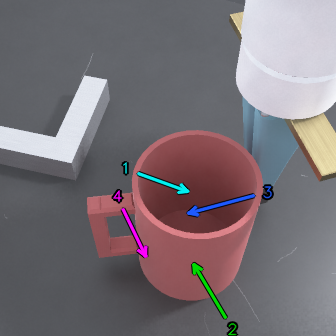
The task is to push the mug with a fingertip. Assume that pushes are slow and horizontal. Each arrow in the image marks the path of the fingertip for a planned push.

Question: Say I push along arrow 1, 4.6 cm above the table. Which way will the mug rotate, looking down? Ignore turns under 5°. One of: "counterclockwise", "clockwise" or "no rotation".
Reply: clockwise
